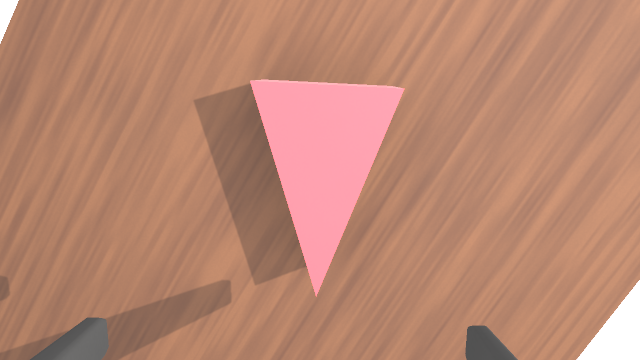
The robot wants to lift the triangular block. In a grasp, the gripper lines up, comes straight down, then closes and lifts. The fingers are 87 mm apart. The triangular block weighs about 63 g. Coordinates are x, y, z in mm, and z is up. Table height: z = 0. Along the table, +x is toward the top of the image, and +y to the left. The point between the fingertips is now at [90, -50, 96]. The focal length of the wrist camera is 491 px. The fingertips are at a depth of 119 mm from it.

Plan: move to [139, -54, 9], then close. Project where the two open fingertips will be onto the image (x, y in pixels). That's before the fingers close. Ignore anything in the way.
[204, 108] and [425, 111]

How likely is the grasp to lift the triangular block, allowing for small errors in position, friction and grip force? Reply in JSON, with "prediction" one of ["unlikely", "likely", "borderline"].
{"prediction": "likely"}

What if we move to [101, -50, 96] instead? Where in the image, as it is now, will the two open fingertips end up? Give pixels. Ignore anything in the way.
[103, 292] and [469, 299]
